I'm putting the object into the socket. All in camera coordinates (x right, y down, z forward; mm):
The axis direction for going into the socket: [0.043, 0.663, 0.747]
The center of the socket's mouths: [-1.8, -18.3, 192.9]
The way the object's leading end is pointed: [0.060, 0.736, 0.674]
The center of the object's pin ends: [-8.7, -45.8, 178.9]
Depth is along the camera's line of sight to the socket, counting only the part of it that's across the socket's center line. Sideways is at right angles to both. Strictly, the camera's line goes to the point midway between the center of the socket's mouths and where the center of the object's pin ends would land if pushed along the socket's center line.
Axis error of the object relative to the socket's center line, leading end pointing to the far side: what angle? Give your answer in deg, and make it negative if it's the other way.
-6
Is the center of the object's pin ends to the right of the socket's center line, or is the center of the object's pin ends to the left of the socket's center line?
left
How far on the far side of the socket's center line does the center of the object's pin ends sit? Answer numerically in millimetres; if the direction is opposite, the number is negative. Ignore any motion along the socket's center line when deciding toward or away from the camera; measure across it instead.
11.7
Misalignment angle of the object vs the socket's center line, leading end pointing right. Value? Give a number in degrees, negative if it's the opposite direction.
1
